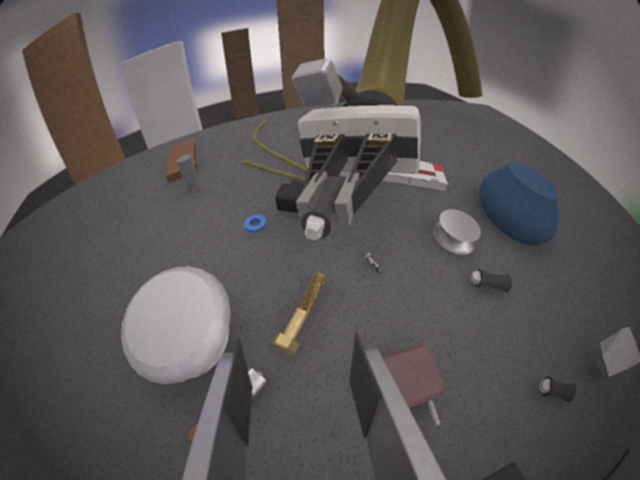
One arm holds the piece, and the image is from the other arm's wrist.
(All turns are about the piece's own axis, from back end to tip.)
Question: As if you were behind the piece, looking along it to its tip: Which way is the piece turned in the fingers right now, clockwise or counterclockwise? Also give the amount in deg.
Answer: 19 degrees counterclockwise
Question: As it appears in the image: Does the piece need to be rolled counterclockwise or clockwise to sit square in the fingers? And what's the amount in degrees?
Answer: 19 degrees counterclockwise
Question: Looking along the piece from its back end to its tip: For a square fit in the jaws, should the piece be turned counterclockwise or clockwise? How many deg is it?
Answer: 19 degrees clockwise
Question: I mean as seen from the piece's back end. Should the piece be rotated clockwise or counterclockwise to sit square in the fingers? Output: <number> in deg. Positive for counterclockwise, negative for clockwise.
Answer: -19
